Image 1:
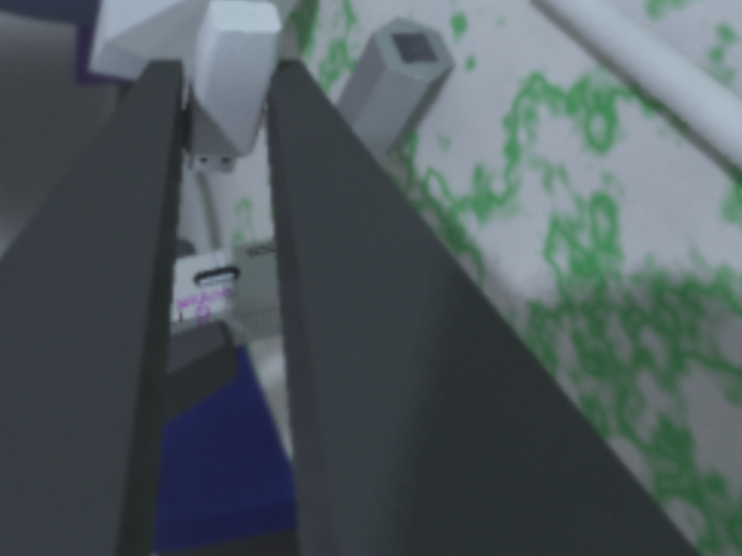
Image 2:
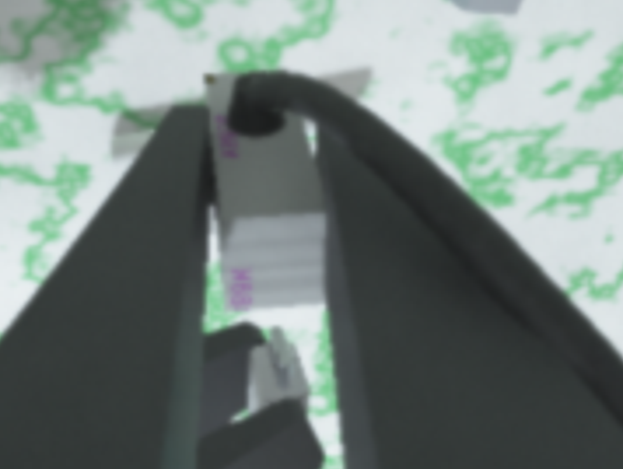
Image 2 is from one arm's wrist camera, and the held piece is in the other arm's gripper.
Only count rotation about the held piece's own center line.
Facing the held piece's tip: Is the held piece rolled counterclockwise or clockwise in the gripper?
clockwise

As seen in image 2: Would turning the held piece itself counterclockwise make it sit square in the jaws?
yes

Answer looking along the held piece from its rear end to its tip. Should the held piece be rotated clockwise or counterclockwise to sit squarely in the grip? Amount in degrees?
clockwise, 6°
